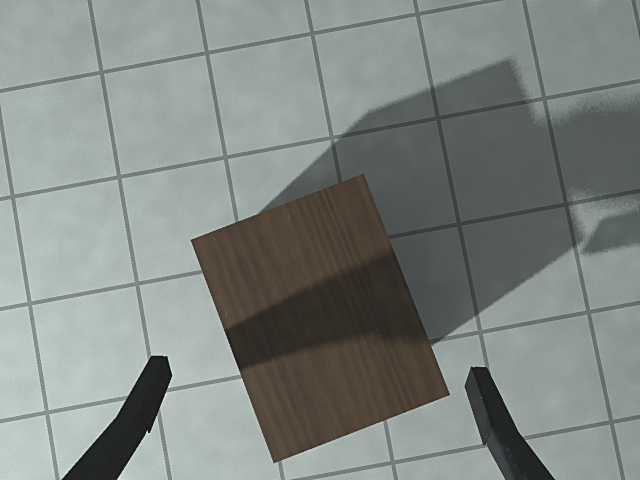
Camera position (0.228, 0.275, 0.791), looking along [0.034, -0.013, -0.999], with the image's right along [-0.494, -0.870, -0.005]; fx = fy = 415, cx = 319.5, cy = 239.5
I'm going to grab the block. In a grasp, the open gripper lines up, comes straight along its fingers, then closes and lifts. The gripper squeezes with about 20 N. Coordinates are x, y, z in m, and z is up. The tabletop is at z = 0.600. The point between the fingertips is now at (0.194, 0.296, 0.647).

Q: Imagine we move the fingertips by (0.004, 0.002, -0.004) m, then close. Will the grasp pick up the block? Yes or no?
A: Yes

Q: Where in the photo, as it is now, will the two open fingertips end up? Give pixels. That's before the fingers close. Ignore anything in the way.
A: (165, 355) and (453, 366)

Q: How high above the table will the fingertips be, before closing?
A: 0.043 m

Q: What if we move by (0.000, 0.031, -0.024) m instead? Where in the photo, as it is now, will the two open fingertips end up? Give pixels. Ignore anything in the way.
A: (124, 388) and (379, 397)

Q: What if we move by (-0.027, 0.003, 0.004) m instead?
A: (196, 444) and (504, 456)

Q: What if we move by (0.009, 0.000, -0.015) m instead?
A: (173, 334) and (441, 343)

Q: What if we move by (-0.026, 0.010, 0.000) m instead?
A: (180, 446) and (479, 457)
